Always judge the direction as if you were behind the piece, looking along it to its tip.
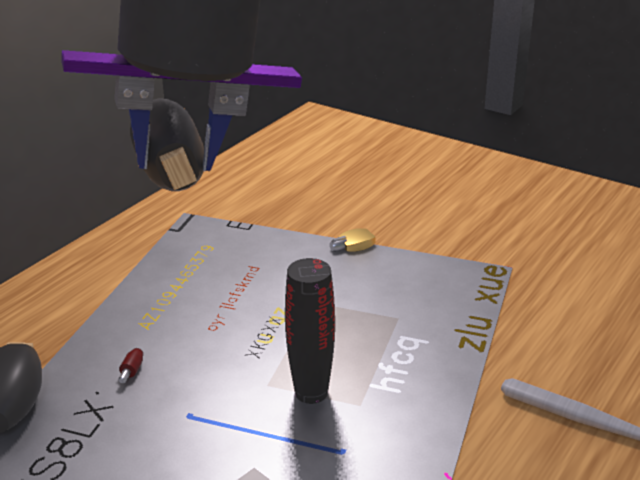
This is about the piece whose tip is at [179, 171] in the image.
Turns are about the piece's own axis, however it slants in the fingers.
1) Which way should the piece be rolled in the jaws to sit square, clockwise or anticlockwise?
anticlockwise

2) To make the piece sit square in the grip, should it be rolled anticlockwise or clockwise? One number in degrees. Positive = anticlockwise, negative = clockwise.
27
